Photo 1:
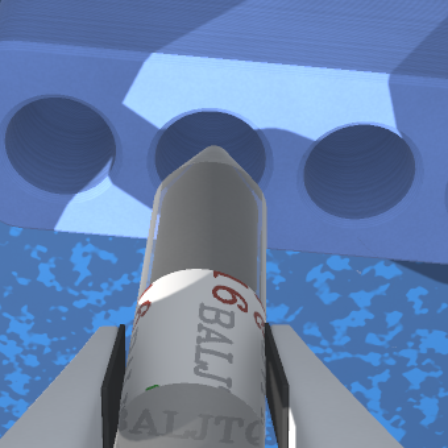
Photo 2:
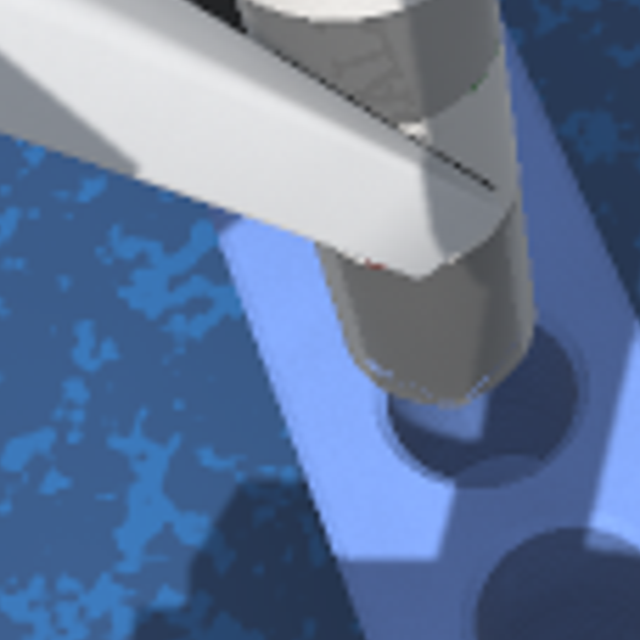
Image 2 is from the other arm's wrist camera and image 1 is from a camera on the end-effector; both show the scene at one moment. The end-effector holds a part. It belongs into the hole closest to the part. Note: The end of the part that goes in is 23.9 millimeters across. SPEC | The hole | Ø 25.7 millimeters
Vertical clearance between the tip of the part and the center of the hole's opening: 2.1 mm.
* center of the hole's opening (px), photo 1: [210, 164]
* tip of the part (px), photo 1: [214, 157]
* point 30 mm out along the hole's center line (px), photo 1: [207, 241]
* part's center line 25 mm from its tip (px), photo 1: [208, 220]
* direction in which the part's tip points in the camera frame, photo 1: [0.07, -0.63, 0.77]
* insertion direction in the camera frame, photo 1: [0.04, -0.63, 0.77]
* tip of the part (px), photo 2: [454, 386]
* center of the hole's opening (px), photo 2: [481, 389]
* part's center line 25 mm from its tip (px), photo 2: [436, 303]
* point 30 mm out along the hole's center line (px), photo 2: [459, 283]
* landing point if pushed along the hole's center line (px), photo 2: [455, 393]
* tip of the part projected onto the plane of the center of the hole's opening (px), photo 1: [214, 152]
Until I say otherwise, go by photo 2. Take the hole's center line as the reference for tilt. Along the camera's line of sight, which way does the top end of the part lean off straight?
Toward the camera
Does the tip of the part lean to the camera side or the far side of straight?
It leans to the far side, by 2°.
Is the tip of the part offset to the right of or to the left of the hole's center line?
left
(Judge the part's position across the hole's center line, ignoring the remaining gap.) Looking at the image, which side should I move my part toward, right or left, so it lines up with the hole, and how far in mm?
Right, 3 mm
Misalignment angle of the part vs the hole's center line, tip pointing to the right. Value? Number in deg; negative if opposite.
0
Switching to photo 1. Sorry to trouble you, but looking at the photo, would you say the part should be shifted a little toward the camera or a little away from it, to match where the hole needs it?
away
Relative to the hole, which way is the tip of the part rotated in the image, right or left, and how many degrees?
Right, 2 degrees
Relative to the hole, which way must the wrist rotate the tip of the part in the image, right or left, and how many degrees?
Left, 2 degrees
